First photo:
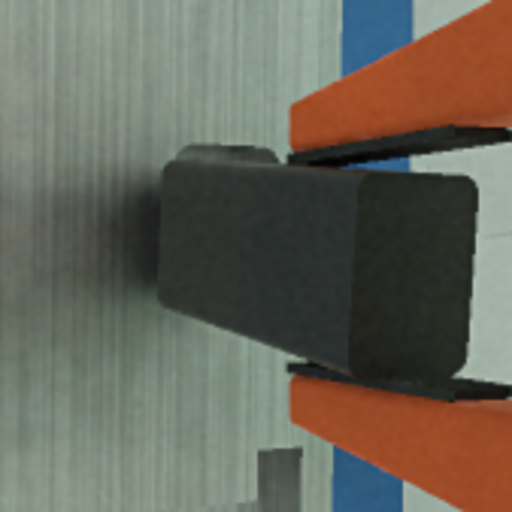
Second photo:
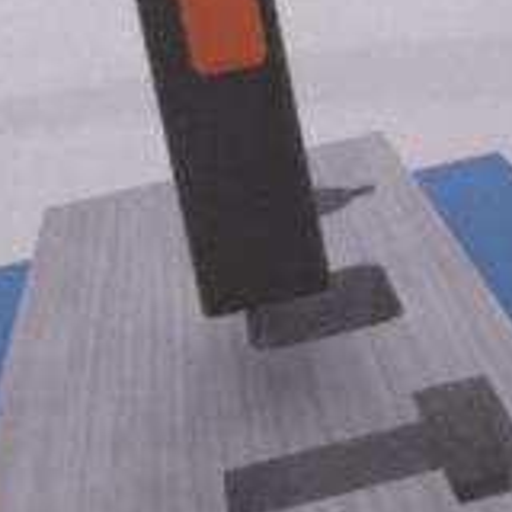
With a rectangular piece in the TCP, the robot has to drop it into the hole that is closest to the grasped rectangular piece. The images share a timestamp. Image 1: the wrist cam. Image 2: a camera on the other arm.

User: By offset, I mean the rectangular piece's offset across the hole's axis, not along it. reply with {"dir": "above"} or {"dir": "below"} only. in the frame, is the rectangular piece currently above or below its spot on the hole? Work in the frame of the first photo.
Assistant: {"dir": "below"}
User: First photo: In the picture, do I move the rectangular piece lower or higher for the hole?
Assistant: Move it higher in the picture.
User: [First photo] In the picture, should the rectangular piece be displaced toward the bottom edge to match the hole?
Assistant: No
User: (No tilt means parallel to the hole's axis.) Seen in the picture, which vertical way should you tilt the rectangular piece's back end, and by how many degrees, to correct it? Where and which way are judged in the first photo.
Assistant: Up, 4°
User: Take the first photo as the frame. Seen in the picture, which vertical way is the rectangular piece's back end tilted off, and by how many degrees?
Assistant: Down, 4°
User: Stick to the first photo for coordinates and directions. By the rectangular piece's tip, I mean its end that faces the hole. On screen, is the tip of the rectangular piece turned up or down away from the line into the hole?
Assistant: up
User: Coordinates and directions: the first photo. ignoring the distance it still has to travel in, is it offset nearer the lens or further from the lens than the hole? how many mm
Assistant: nearer the lens, 6.0 mm
